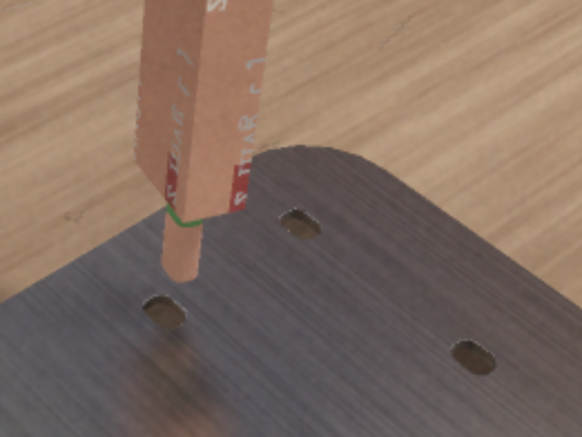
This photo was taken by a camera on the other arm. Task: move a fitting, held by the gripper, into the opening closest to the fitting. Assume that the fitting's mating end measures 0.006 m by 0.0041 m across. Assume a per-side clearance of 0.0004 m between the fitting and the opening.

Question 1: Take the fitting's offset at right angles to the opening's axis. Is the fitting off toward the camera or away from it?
away
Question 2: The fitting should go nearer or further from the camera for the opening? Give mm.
Nearer, 2.0 mm.
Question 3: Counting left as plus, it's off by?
-1.8 mm
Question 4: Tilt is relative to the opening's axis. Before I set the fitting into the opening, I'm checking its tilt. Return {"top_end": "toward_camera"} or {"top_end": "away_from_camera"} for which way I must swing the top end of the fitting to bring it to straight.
{"top_end": "toward_camera"}
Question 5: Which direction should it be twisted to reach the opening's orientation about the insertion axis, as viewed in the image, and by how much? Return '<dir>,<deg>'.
counterclockwise,16
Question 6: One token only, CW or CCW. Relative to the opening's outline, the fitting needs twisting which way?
CCW
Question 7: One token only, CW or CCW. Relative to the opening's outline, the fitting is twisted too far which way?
CW
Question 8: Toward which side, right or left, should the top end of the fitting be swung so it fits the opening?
left
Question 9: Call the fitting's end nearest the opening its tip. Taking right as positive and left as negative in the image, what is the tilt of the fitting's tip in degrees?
-2°
